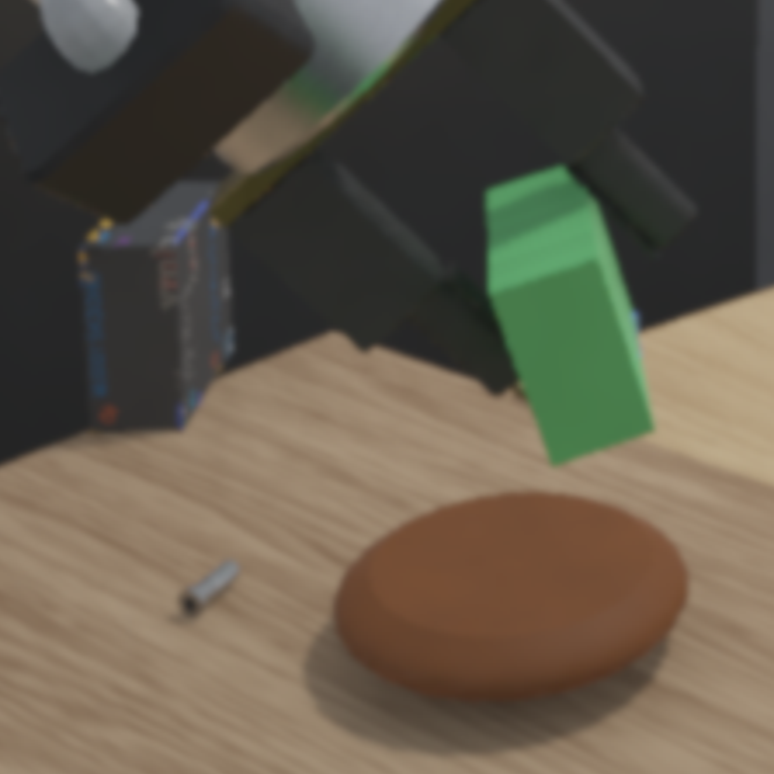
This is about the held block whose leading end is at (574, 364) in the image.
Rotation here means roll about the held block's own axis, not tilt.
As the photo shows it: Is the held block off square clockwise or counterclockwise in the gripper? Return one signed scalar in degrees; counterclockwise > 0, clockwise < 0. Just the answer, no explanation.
-25
